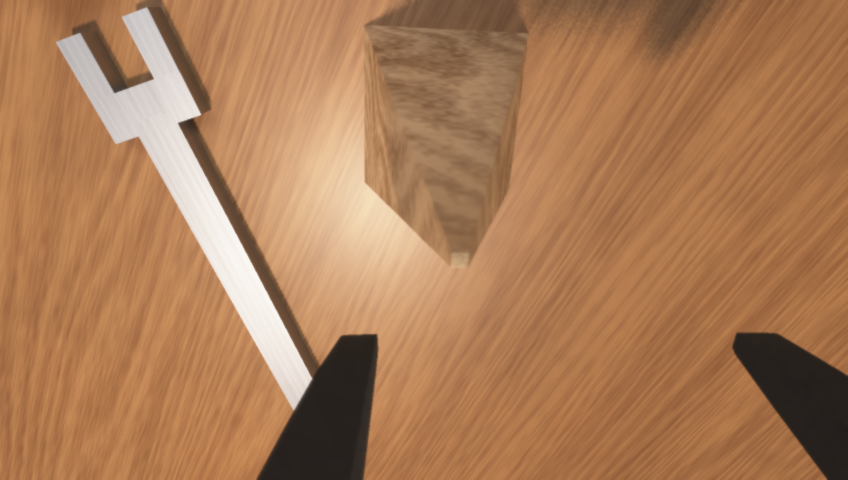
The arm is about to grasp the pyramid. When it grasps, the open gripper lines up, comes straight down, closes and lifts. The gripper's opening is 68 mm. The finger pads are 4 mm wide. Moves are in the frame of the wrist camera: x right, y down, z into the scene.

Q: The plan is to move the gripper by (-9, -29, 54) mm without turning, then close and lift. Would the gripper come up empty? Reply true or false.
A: true

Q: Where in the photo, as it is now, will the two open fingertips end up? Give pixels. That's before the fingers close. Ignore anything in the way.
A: (365, 209) and (594, 207)

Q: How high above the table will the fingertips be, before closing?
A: 47 mm
